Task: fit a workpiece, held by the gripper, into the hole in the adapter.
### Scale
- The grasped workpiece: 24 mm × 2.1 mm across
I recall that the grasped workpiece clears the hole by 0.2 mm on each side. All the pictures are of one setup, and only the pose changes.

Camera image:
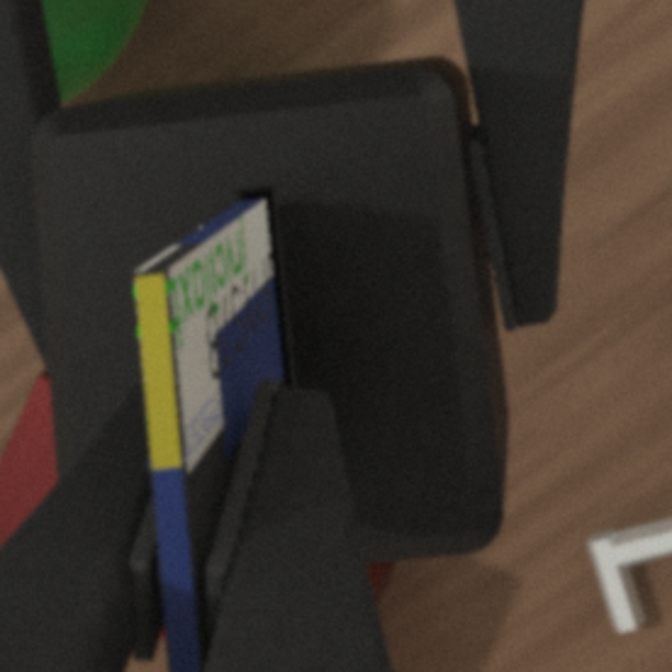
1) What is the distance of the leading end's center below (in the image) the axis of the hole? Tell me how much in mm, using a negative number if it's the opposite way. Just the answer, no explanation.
+0.2
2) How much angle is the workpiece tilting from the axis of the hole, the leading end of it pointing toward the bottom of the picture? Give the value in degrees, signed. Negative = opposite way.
0
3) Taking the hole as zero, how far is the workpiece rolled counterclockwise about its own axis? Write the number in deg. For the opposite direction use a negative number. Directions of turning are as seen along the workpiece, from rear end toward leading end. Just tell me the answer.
0
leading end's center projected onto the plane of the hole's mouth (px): (272, 351)

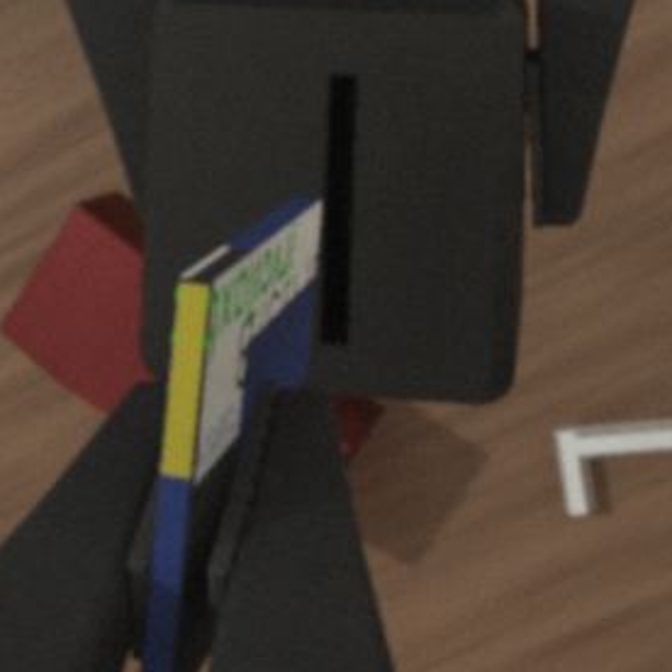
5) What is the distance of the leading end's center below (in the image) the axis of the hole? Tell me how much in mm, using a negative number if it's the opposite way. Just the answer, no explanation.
+7.0
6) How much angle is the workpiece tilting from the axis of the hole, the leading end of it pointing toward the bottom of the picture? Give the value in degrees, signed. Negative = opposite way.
+2
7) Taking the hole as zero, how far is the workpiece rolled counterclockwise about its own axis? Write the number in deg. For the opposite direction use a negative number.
-3
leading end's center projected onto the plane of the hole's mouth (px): (336, 287)
